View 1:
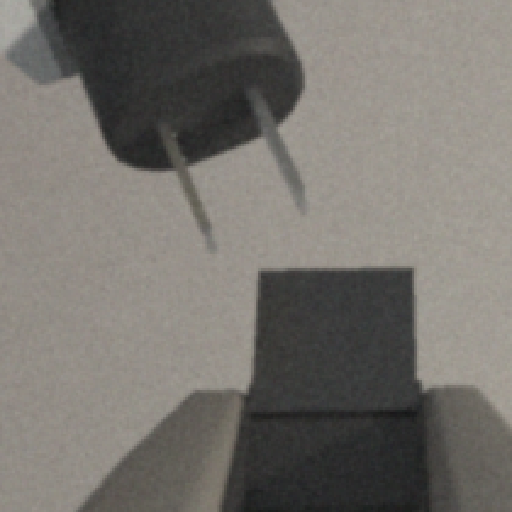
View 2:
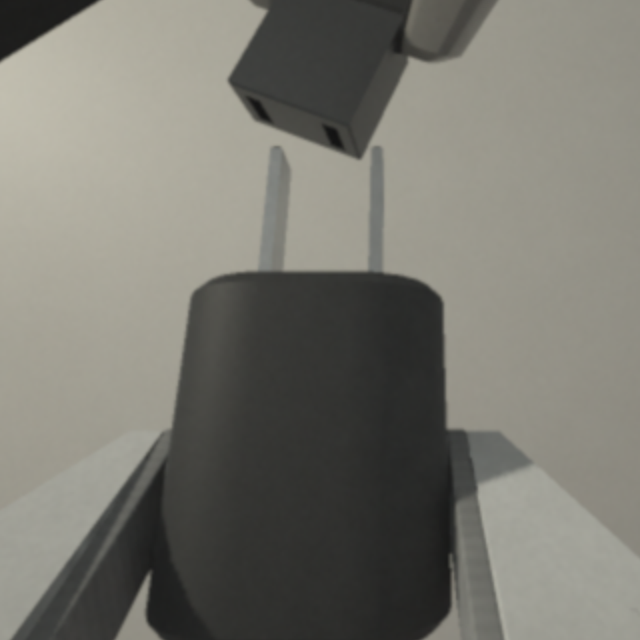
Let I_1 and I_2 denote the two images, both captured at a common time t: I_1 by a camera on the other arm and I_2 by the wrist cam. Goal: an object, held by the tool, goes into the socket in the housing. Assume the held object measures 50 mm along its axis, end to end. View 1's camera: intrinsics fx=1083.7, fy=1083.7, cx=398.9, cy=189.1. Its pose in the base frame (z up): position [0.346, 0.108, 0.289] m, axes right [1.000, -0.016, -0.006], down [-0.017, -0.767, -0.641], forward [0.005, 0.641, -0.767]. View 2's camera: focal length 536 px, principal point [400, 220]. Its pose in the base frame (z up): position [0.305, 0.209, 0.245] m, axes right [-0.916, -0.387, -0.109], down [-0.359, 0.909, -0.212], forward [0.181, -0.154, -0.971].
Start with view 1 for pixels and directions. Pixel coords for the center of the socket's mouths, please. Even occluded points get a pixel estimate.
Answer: [338, 288]
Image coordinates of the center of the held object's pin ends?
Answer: [258, 223]
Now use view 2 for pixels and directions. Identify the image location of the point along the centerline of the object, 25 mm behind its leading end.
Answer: [319, 350]
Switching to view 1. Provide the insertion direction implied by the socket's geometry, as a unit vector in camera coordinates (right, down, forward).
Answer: [0.02, 0.83, -0.56]
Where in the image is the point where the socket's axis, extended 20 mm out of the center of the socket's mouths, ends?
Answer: [340, 164]
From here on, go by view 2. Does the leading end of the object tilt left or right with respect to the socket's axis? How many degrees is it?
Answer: 20° left
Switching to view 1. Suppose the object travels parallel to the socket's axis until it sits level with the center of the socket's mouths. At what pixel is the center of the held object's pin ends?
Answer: [255, 261]
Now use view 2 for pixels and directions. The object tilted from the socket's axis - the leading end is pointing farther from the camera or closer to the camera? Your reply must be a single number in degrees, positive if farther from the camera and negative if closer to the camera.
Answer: 13
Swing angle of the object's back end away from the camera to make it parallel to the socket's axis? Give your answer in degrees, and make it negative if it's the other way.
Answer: 13
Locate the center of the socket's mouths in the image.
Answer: [296, 123]
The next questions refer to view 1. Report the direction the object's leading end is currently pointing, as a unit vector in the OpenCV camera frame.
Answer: [0.42, 0.79, -0.46]
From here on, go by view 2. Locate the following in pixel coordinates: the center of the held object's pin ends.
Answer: [329, 156]
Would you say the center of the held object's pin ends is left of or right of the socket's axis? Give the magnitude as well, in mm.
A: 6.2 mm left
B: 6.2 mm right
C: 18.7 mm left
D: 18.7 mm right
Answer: B
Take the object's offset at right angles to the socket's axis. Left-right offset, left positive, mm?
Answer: -6.2 mm
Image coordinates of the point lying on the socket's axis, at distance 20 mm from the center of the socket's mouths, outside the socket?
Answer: [233, 241]
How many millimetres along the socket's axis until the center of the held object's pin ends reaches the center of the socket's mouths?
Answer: 5.6 mm
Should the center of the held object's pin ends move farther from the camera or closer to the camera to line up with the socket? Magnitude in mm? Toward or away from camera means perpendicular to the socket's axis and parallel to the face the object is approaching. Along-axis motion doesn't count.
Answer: 10.9 mm farther
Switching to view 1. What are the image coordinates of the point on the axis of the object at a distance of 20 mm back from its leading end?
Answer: [206, 106]
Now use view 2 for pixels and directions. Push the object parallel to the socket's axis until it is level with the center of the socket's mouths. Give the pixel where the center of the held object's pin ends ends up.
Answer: [347, 121]
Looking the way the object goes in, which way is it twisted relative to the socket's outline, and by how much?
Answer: Clockwise, 3°
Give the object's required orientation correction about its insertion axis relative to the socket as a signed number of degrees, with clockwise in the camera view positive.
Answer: -3°
